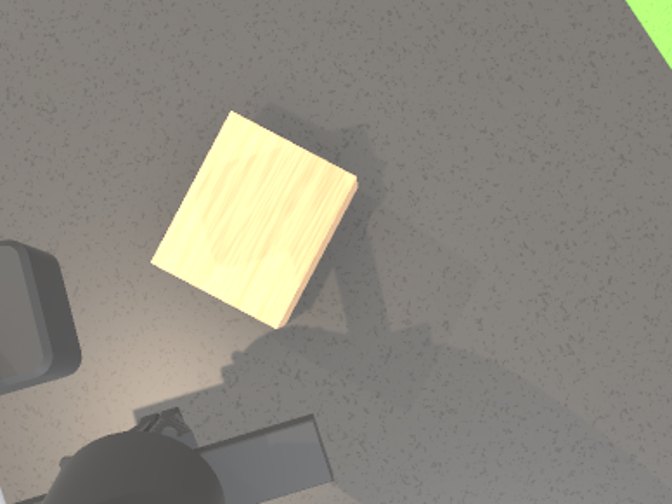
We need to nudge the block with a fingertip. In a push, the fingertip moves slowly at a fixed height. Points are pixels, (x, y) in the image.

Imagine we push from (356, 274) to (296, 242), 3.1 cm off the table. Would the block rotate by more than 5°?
No
